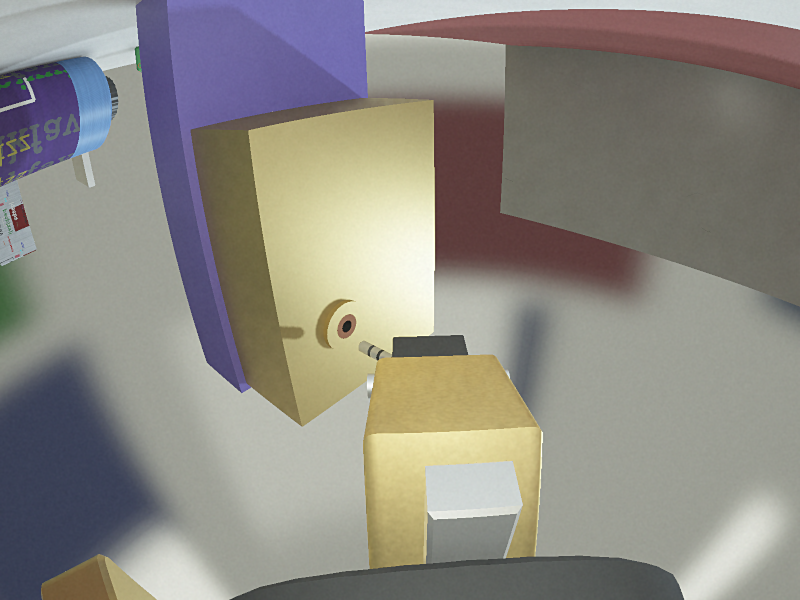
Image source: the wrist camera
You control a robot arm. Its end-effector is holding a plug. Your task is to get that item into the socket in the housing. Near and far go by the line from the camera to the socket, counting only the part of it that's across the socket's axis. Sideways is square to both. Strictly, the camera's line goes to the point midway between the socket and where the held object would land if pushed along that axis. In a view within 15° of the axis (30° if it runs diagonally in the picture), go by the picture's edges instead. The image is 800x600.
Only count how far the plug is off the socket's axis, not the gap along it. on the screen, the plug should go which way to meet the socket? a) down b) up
b
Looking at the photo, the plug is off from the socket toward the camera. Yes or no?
No
